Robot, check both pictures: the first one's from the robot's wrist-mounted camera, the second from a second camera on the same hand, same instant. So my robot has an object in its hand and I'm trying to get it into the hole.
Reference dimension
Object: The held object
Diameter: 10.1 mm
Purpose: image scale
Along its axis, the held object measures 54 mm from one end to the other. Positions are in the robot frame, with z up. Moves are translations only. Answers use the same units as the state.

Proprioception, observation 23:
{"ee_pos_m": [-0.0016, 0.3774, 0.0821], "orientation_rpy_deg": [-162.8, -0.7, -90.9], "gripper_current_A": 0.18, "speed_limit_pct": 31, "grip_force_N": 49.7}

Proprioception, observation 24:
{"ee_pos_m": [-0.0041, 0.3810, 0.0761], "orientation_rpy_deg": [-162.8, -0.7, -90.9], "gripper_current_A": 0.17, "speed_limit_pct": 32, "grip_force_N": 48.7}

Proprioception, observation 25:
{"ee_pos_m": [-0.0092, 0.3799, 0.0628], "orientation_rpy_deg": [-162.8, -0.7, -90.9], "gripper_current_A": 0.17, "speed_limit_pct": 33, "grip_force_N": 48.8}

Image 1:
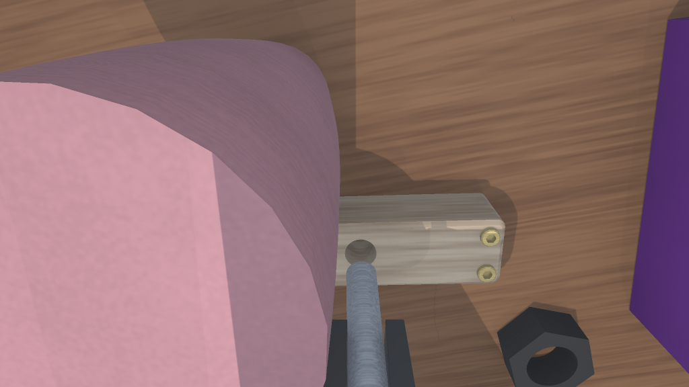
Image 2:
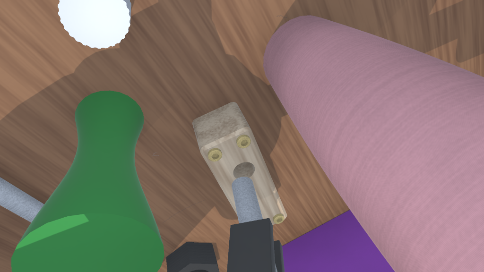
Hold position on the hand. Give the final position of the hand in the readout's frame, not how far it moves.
[-0.0092, 0.3799, 0.0628]
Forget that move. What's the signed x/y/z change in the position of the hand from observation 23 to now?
[-0.0076, 0.0025, -0.0193]
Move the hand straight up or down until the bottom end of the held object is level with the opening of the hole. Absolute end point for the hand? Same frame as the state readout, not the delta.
[-0.0092, 0.3799, 0.0549]
